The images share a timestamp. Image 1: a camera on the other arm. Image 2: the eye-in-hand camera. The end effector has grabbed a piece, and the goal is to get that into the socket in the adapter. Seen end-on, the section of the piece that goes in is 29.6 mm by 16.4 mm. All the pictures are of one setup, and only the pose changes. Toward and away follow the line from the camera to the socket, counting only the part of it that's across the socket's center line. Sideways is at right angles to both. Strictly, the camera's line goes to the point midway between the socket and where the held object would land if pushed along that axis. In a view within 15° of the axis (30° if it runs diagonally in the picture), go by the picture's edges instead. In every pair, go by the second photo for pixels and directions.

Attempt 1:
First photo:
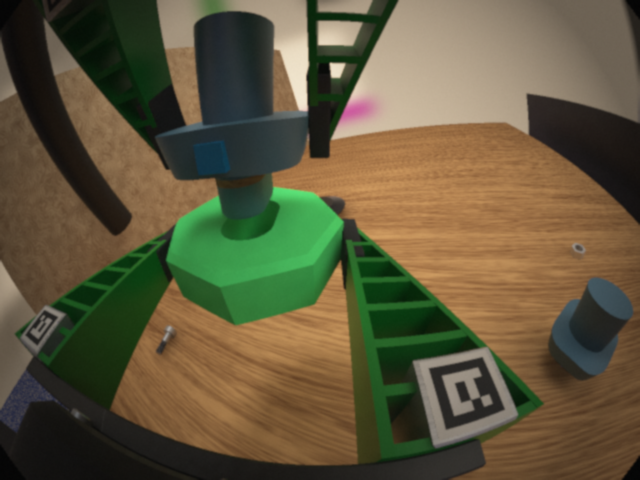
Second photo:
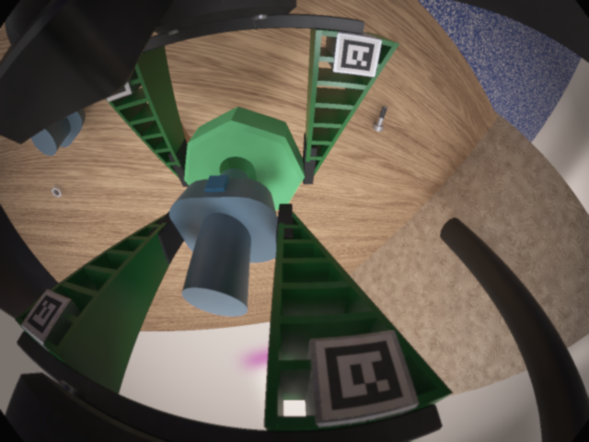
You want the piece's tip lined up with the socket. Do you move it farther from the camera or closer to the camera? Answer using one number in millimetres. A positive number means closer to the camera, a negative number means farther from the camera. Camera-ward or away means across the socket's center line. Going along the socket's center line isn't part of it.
0.0
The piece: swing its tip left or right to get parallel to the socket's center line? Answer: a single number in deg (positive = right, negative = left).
0.0
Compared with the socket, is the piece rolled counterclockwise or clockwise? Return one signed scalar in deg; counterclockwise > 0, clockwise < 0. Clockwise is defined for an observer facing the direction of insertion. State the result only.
0.0
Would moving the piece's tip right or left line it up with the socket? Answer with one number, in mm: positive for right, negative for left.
0.0
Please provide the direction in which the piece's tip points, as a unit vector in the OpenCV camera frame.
[-0.02, -0.78, 0.63]

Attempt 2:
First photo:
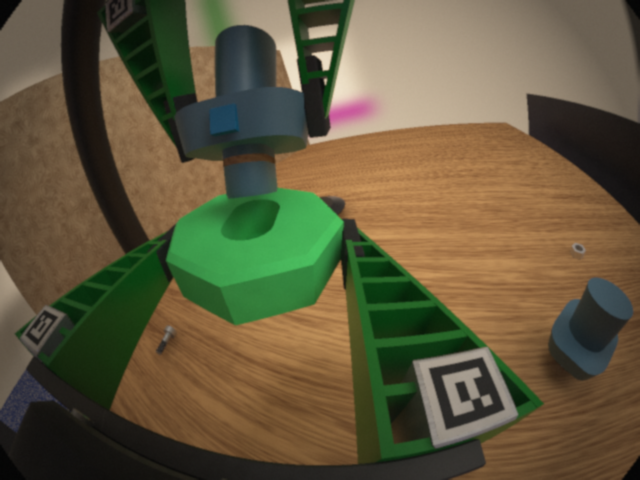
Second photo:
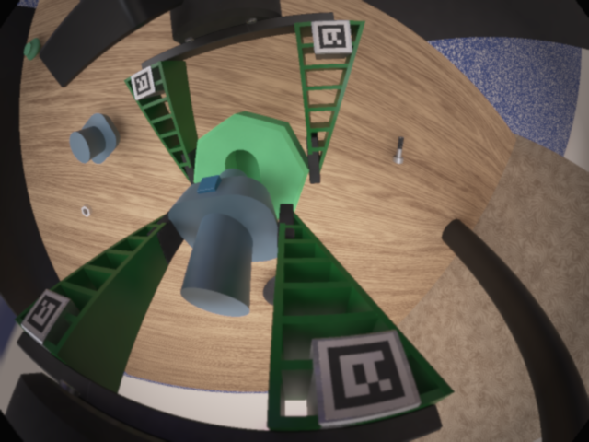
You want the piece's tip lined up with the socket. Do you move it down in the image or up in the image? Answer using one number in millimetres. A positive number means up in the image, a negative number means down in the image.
3.0
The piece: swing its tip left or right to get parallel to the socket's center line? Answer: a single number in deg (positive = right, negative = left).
6.4
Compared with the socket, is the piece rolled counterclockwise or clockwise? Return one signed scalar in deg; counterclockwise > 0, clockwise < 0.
0.9
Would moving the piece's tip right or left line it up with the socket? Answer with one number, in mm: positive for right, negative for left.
1.1
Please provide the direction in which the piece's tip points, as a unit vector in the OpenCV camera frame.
[-0.02, -0.78, 0.63]

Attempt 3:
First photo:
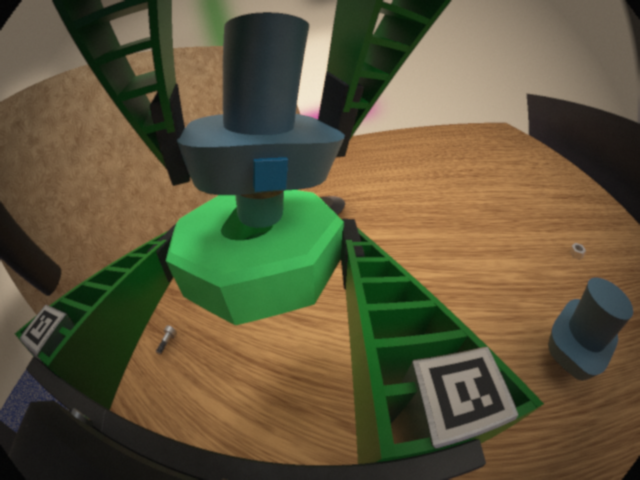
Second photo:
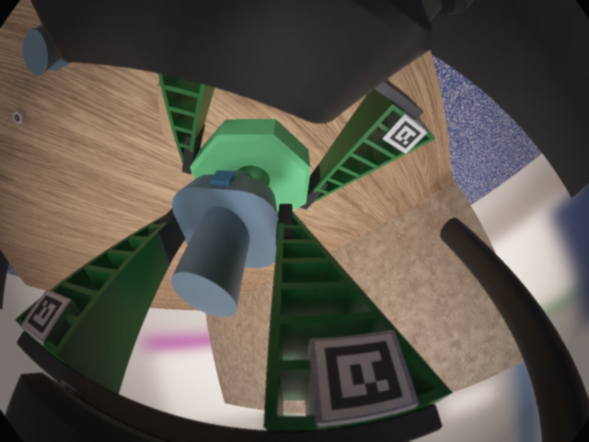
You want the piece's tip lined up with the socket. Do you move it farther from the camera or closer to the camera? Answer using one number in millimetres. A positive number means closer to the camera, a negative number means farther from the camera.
-0.6
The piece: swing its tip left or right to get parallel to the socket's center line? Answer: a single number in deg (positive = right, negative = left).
-6.5
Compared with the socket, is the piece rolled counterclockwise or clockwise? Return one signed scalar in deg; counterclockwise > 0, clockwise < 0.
21.6
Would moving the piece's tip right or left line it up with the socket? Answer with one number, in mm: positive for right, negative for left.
3.1
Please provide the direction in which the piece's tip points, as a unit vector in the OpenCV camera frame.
[0.05, -0.69, 0.72]

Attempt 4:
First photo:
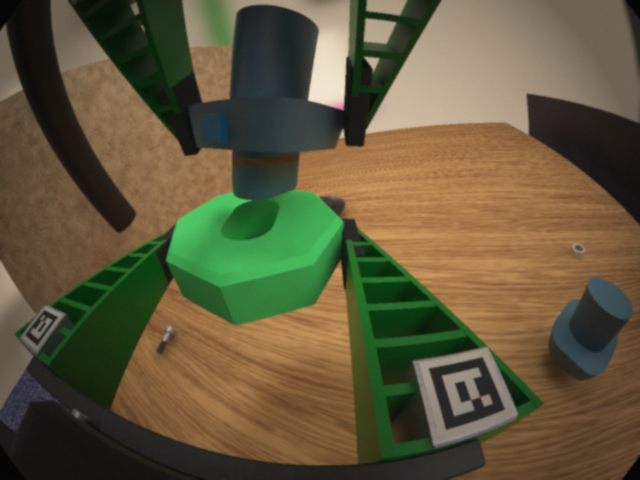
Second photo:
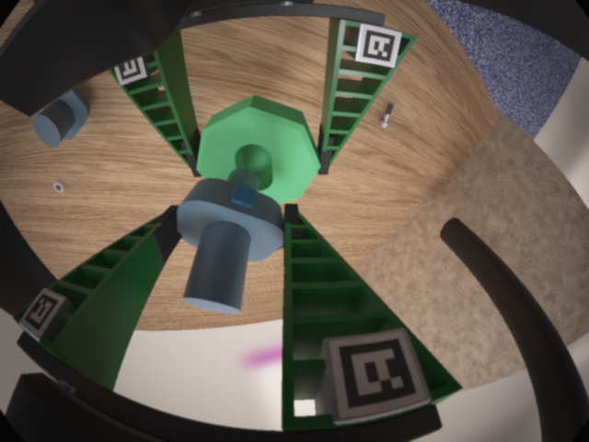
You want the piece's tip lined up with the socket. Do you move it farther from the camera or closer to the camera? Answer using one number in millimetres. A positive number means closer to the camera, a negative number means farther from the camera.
4.7
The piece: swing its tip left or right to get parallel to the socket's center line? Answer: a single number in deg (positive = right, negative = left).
-3.5
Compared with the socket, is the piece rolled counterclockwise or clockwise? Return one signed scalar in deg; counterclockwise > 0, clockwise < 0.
-26.4
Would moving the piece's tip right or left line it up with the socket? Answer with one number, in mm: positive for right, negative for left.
5.4
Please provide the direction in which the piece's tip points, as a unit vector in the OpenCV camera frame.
[0.08, -0.84, 0.53]

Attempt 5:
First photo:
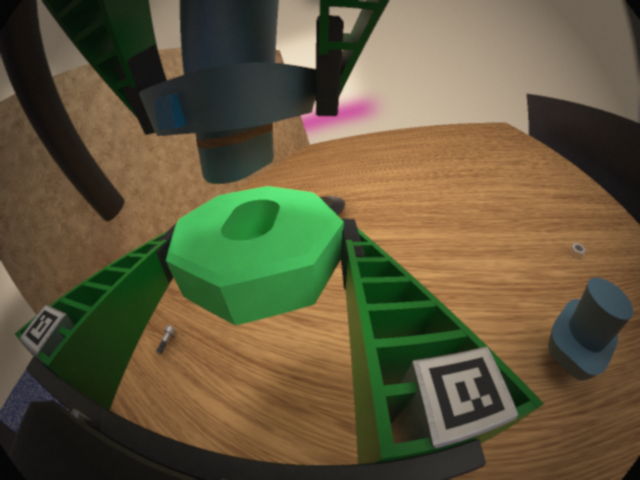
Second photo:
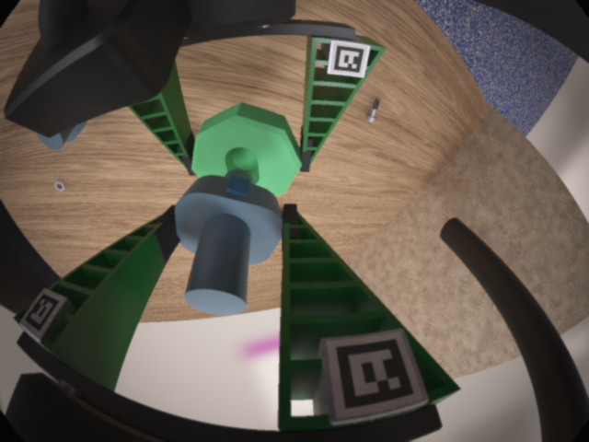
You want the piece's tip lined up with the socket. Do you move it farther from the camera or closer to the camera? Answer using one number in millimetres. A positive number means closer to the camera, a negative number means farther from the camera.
-4.1
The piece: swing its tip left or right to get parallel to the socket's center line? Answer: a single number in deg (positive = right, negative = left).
-1.9
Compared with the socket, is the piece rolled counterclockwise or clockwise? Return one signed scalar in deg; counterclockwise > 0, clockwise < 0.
-20.8
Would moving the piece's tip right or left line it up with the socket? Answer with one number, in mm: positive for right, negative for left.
1.3
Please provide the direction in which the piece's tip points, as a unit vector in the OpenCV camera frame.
[-0.02, -0.78, 0.63]
